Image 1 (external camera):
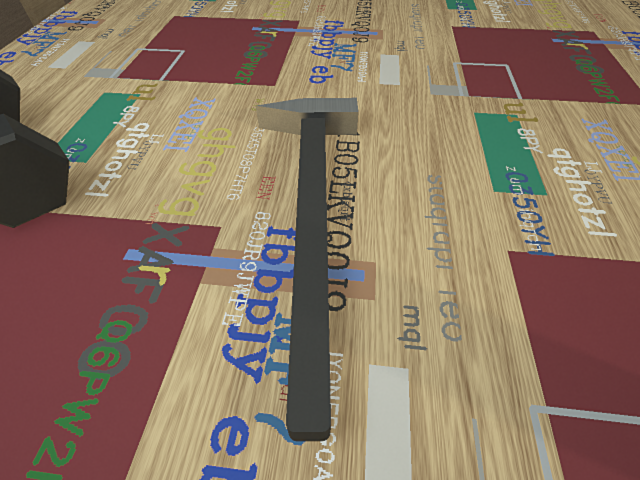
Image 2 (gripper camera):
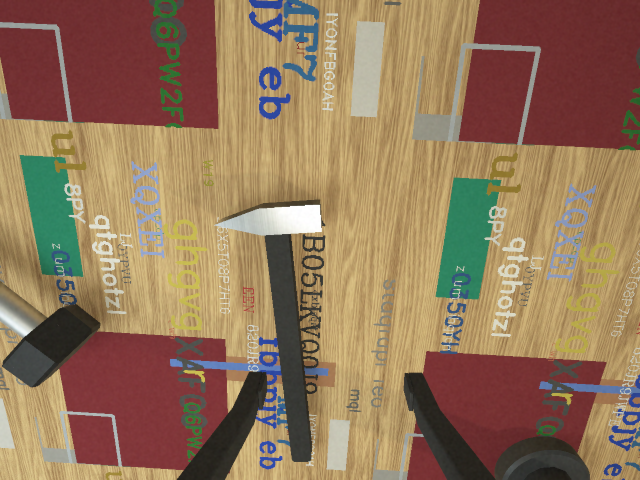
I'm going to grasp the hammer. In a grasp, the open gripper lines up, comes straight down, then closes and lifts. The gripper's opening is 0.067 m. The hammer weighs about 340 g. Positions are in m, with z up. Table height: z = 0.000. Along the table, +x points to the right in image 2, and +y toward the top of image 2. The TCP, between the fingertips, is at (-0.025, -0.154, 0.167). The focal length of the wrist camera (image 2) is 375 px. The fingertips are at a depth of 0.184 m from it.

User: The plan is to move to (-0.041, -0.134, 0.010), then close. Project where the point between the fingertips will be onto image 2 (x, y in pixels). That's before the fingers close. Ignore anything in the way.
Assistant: (316, 243)

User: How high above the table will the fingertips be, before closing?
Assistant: 0.010 m

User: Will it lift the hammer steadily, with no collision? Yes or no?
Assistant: No

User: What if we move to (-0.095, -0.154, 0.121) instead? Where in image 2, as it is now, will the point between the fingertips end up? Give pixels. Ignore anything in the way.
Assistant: (219, 329)

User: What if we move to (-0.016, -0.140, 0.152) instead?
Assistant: (352, 338)

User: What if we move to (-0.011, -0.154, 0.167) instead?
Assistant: (363, 381)
